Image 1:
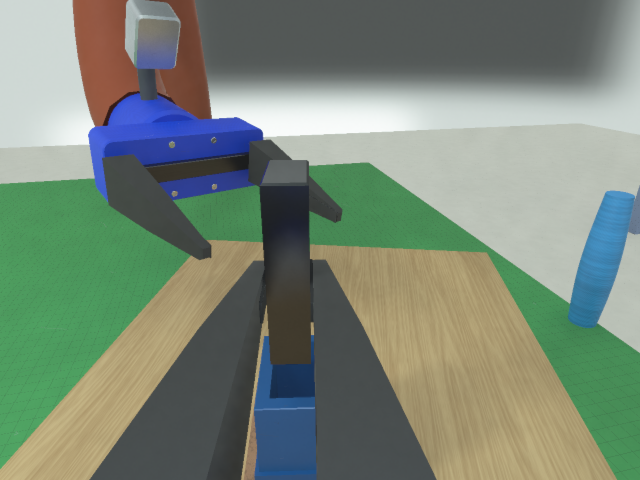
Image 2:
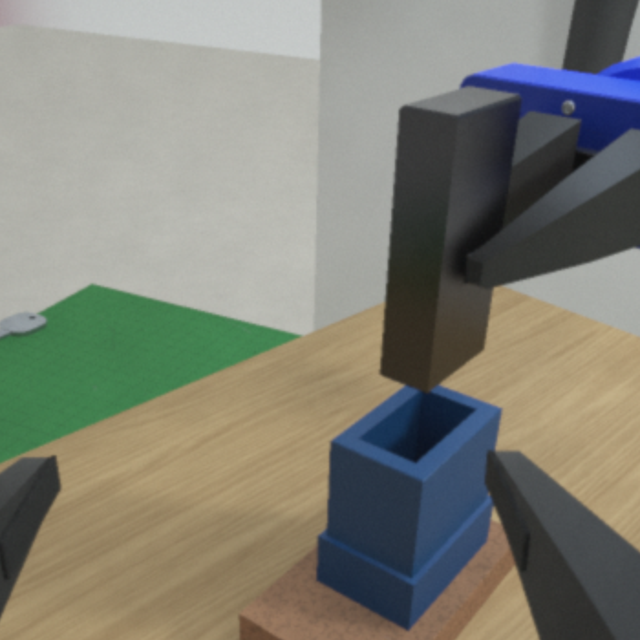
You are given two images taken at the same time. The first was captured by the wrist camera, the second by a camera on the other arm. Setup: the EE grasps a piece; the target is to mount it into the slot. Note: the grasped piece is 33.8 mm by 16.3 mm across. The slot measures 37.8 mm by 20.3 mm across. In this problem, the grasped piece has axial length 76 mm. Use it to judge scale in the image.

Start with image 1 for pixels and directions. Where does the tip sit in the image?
[292, 339]
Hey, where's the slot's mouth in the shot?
[294, 367]
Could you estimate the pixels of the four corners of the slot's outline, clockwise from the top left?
[274, 342], [314, 341], [317, 397], [269, 398]
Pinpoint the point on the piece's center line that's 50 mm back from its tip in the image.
[288, 234]
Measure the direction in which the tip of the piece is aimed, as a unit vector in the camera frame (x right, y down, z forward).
[0.00, 0.91, 0.41]
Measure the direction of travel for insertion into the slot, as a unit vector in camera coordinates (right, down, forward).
[0.00, 0.91, 0.41]
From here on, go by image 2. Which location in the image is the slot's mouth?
[419, 423]
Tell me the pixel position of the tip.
[433, 364]
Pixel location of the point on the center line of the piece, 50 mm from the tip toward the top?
[451, 200]
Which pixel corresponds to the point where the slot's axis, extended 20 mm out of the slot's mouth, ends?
[425, 366]
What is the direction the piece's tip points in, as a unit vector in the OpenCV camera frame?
[-0.03, 0.84, 0.54]
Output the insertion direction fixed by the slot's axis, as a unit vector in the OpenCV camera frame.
[-0.03, 0.84, 0.54]
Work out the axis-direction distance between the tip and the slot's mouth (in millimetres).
19.2 mm
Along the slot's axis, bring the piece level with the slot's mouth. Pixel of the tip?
[427, 417]
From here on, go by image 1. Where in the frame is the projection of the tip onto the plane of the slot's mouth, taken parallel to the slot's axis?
[293, 373]
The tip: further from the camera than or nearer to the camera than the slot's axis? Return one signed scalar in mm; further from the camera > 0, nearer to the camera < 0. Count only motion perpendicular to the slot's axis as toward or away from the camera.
-4.3
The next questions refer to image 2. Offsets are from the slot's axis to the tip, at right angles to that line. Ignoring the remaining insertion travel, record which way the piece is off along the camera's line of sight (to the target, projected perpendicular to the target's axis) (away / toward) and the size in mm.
Away, 3.7 mm
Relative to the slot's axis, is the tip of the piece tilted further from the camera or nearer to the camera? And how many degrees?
0°
